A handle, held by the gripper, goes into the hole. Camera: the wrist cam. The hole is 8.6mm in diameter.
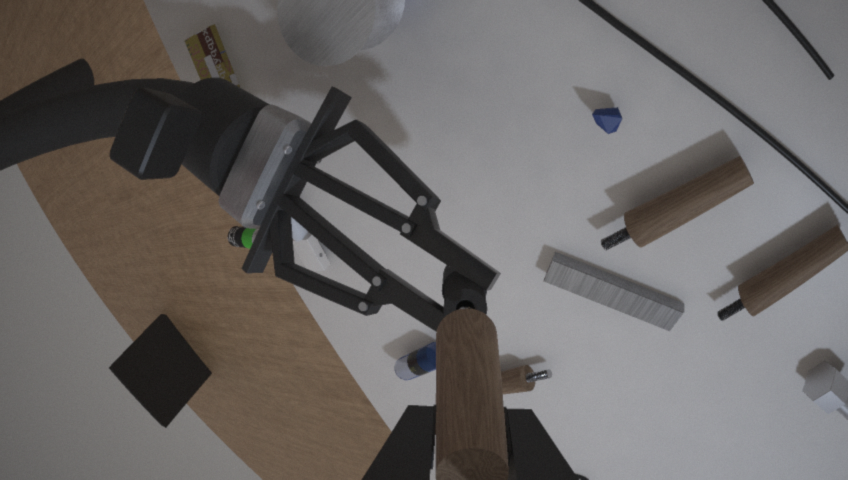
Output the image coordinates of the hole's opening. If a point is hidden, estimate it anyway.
[465, 309]
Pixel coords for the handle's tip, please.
[465, 314]
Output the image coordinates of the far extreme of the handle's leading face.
[466, 322]
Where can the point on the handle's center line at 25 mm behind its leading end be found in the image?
[466, 339]
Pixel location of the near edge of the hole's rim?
[464, 300]
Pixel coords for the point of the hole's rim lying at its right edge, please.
[475, 308]
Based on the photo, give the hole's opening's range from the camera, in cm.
20.6 cm
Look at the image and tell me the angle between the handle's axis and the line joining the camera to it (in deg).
22
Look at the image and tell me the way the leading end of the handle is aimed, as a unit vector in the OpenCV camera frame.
[0.07, -0.22, 0.97]
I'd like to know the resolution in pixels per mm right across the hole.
2.3
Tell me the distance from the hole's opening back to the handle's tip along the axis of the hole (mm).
6.3
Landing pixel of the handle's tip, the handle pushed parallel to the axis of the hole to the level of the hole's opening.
[465, 309]
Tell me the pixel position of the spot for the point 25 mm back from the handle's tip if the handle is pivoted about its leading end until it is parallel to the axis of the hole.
[466, 339]
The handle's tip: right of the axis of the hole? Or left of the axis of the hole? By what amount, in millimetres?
0.1 mm left
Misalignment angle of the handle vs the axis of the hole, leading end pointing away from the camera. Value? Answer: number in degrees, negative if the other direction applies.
0
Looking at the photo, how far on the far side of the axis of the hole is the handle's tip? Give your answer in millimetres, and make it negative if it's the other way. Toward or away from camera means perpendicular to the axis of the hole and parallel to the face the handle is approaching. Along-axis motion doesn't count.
0.0
